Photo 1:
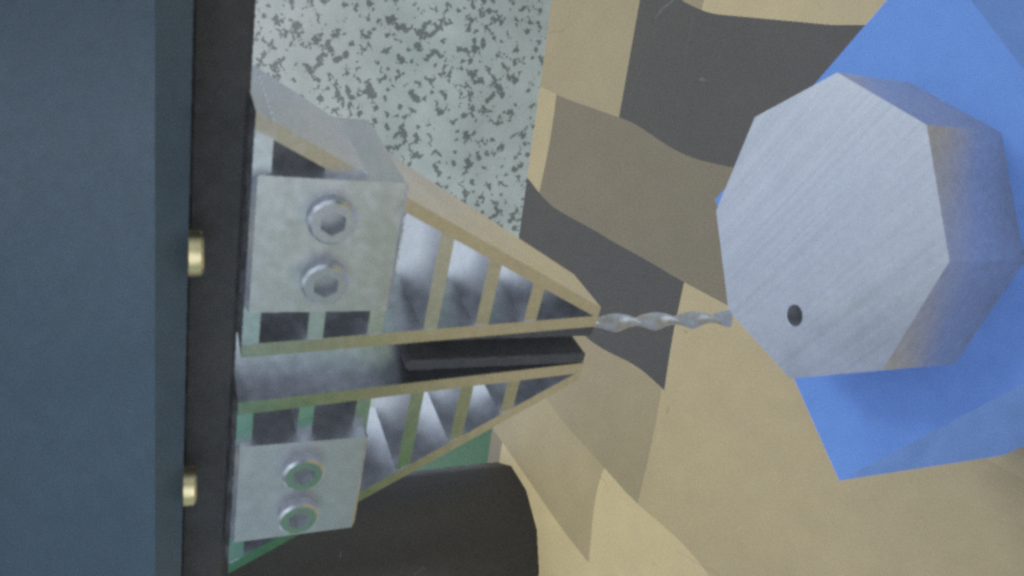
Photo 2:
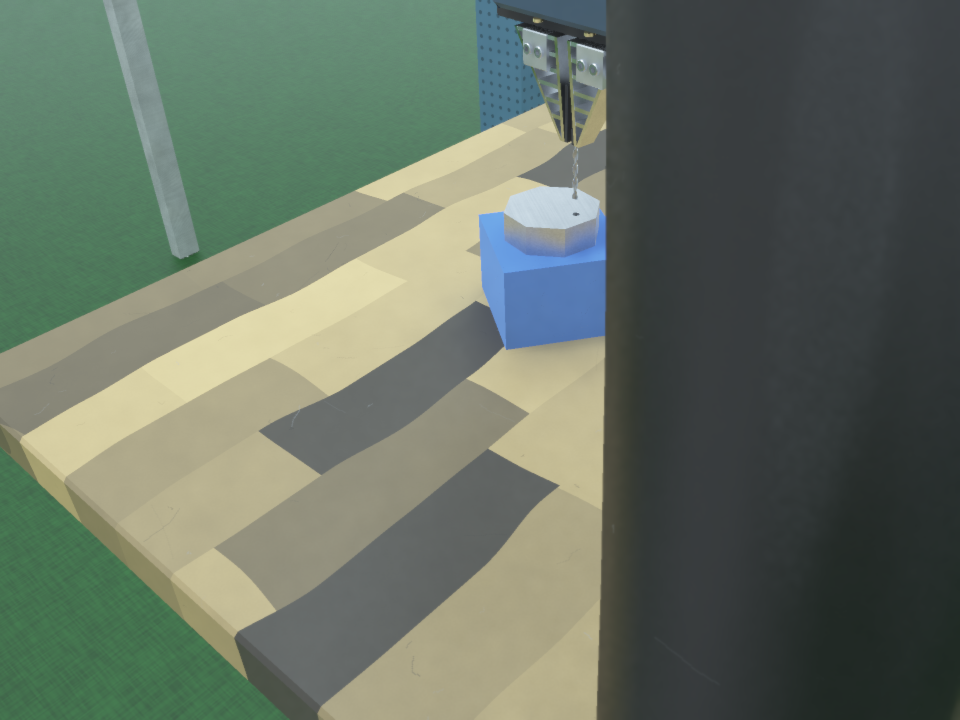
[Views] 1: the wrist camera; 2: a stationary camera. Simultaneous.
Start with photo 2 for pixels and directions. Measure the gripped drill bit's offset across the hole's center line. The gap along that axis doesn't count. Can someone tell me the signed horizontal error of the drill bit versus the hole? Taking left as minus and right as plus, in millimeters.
-1 mm
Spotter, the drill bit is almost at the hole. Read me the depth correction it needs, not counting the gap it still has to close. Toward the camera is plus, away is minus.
-4 mm
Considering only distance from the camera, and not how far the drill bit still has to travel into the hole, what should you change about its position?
Move it farther from the camera
